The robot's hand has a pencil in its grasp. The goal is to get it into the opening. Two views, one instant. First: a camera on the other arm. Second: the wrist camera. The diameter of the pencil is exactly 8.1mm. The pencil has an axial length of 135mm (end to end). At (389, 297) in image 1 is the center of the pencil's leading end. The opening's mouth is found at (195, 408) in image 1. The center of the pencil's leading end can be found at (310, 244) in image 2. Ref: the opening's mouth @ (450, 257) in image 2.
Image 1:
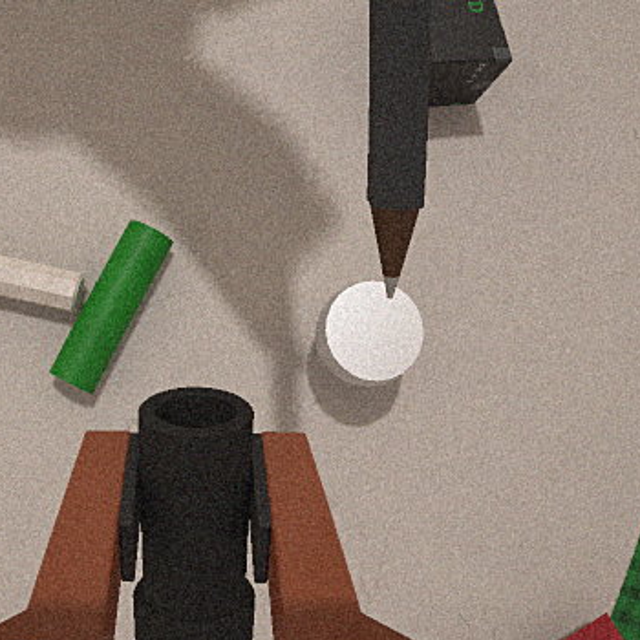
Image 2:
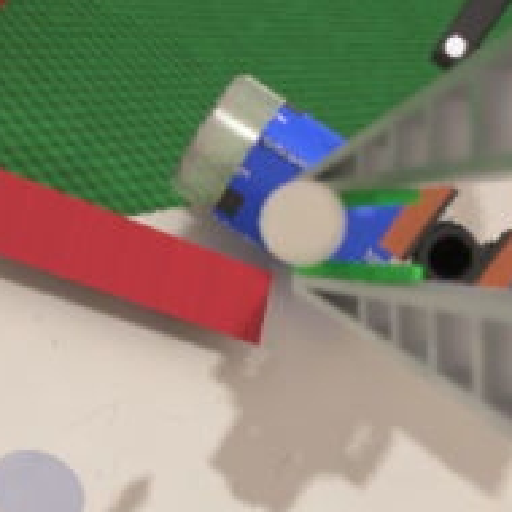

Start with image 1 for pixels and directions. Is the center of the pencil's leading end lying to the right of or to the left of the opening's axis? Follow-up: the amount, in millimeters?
24.8 mm right

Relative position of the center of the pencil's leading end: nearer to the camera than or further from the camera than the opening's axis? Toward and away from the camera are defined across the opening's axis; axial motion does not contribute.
Further

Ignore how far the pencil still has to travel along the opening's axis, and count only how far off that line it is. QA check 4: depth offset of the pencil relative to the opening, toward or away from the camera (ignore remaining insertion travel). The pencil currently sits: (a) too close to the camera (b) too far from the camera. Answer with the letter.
b

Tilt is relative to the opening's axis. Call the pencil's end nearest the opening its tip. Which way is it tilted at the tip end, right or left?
right

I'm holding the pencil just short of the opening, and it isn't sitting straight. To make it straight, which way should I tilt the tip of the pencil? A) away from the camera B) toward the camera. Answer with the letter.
B

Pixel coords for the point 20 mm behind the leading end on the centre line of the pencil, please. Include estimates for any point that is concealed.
(396, 158)

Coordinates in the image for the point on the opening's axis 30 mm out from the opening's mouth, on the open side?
(197, 167)

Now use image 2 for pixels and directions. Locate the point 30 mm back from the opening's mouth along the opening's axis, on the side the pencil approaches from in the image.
(457, 261)

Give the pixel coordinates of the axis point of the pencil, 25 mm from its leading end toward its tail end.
(310, 242)

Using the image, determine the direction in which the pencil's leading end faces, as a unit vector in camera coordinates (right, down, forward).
[0.06, -0.04, 1.00]

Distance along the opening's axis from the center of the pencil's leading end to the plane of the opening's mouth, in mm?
10.3 mm

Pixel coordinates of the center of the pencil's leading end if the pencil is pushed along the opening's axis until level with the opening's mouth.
(314, 243)

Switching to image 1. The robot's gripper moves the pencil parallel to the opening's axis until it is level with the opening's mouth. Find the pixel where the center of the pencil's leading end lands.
(383, 364)
